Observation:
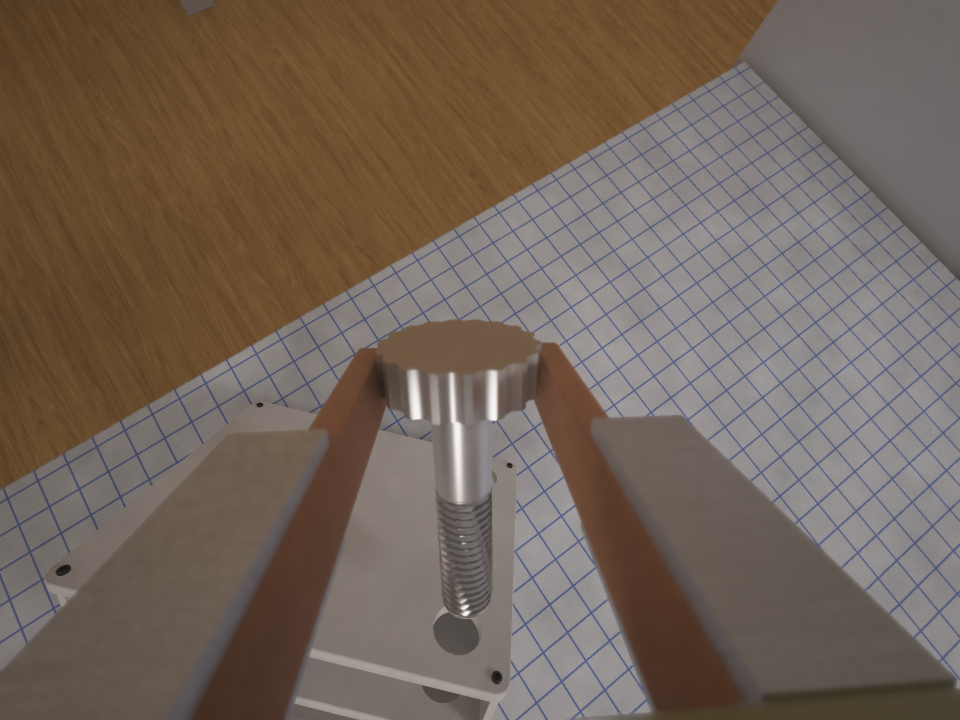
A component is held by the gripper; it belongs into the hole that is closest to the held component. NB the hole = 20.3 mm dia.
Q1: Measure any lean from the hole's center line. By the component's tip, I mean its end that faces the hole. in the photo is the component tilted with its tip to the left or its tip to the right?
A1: right
